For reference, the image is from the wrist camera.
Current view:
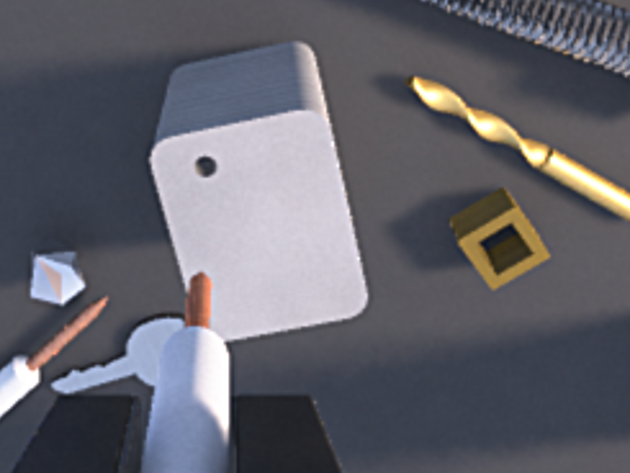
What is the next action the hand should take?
Tilt the gripped object's tail end 14° to the far side, pivoting on its tip. Move the gripped object 1.3 mm left and 2.3 mm to the near side. Then push it straight in.

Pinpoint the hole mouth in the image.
[205, 166]

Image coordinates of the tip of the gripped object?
[201, 272]

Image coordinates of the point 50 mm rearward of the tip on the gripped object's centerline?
[188, 421]

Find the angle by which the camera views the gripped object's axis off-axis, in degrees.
19°

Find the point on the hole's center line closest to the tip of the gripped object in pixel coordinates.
[195, 260]

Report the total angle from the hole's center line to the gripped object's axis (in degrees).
14°
